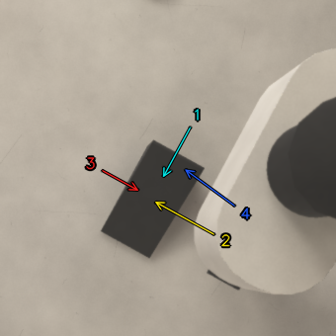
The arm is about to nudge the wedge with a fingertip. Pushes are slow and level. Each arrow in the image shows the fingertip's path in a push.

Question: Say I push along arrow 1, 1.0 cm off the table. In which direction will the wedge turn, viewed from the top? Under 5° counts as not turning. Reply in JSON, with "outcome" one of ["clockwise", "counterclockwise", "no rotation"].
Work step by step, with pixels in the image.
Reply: The push goes from (190, 127) to (163, 176).
In the image, it goes mostly down.
The center of mass is at (156, 188).
The push's line passes through the center of mass.
Pushing down, through the center of mass, slides it with almost no turn.
Answer: {"outcome": "no rotation"}
